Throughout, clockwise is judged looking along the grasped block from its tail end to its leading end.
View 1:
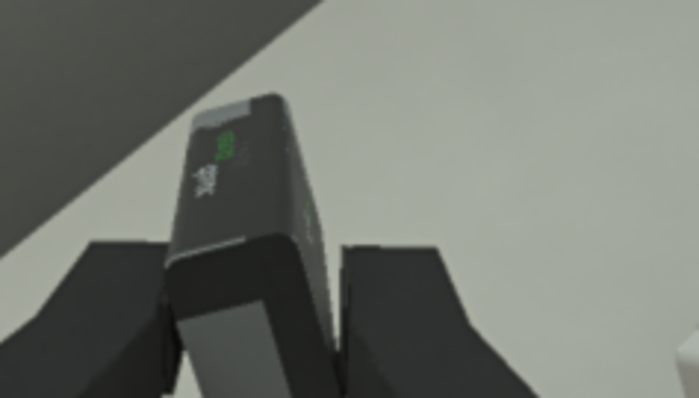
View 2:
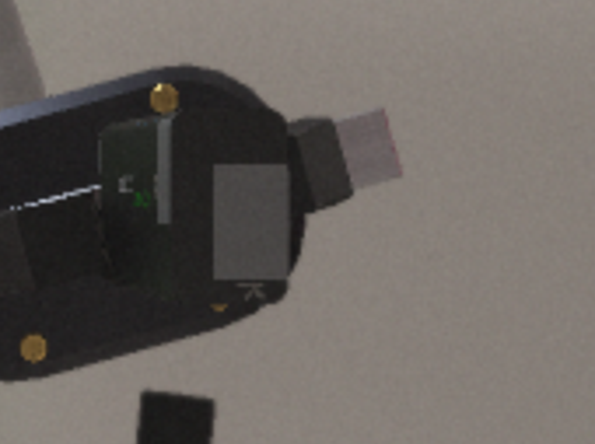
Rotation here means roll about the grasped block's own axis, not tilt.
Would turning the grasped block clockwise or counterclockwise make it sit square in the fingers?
clockwise
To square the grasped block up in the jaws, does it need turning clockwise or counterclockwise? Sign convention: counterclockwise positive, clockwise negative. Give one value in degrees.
-15
